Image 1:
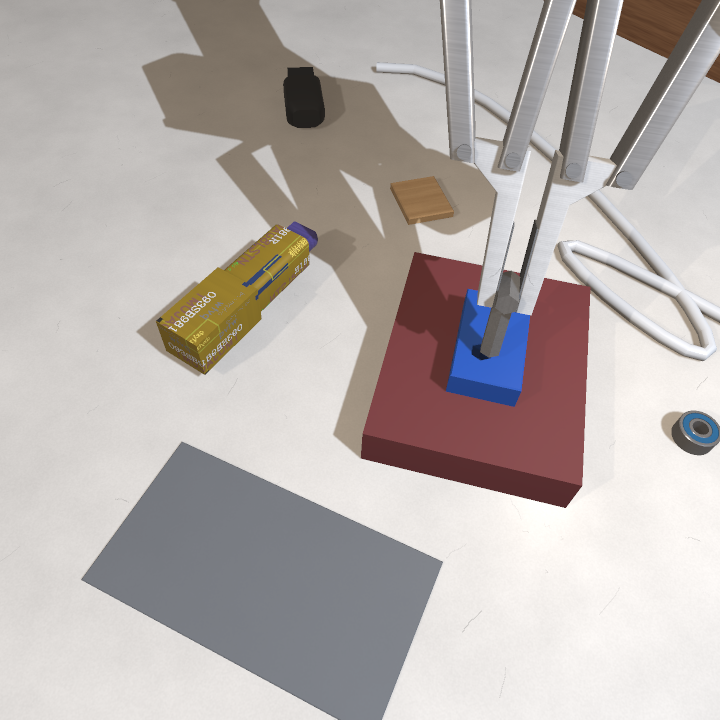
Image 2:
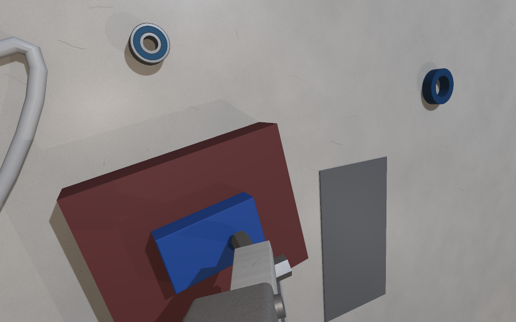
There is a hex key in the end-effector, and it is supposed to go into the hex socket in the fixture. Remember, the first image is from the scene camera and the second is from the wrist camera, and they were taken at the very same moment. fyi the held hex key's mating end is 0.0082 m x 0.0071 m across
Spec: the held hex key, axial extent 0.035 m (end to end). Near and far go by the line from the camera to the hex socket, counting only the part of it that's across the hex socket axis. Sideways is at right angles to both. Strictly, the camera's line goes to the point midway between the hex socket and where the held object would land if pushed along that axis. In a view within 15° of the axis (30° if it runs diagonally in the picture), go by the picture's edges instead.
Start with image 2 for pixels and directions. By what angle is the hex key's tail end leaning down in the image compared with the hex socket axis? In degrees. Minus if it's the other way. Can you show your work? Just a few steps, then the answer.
Tip at (239,238)
10 mm back along its center line: (245,248)
If it were straight, that would be at (249,246)
The difference has a component of 4.0 px down in the image
At about 2.43 px/mm, that's 4.0 / 2.43 = 1.6 mm
Its tail end leans asin(1.6 / 10) = 9° that way, so its tip points up in the image
Answer: 9
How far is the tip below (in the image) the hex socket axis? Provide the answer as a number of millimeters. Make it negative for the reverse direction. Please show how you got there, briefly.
Tip at (239,238), hex socket at (236,242)
Gap along the axis ≈ 2.8 mm
Pushed straight in, it lands at (237,235)
Its miss has a component of 5.4 px up in the image
Scale that way ≈ 2.24 px/mm
Offset = 5.4 / 2.24 = 2.4 mm
Answer: -2.4
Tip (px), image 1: (489,351)
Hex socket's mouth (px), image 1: (481,351)
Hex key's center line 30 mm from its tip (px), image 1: (507,288)
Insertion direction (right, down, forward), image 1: [-0.03, 0.59, 0.81]
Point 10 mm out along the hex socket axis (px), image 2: (245,251)
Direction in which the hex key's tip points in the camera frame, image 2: [-0.29, -0.21, 0.93]
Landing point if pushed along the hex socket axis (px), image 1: (488,355)
